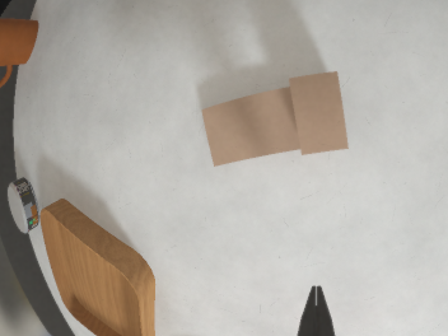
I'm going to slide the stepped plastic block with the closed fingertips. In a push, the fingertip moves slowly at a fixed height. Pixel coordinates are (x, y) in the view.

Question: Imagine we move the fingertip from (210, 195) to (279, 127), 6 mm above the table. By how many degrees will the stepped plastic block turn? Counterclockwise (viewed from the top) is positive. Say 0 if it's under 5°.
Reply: -24
